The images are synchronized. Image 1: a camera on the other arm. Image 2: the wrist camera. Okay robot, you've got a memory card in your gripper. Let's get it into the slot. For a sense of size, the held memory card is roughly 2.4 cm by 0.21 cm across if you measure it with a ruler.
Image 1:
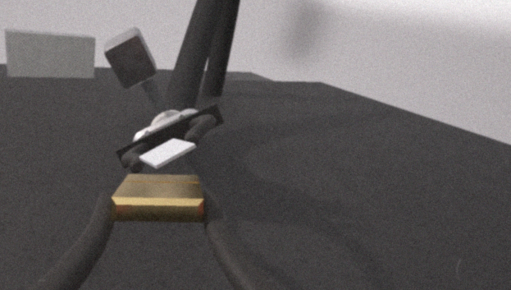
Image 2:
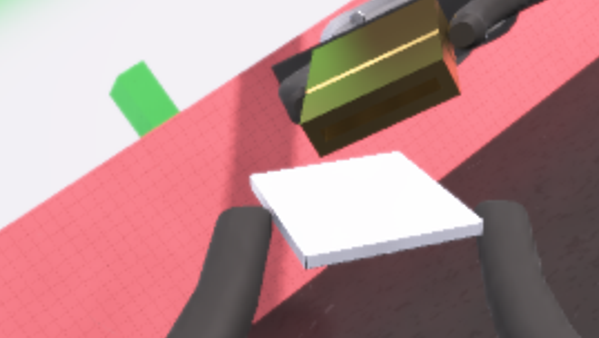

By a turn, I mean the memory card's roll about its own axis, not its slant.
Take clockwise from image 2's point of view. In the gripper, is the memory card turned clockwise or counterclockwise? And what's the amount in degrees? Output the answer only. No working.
Counterclockwise, 1.6 degrees
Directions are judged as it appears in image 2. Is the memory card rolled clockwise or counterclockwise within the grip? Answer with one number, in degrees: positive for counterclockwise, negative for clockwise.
+1.6
